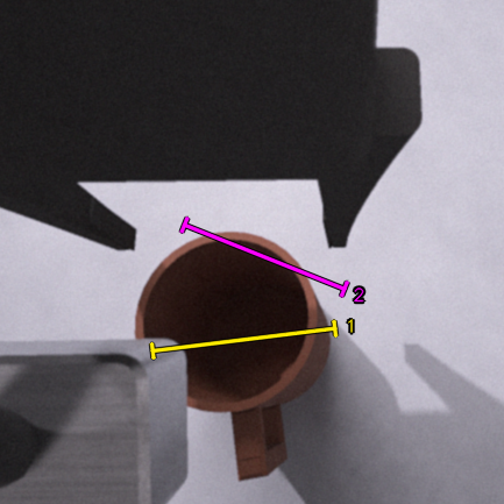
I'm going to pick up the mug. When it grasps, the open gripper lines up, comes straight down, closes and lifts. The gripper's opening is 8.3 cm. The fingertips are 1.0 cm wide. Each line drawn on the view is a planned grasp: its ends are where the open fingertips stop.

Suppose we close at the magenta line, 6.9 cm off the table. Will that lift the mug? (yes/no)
no
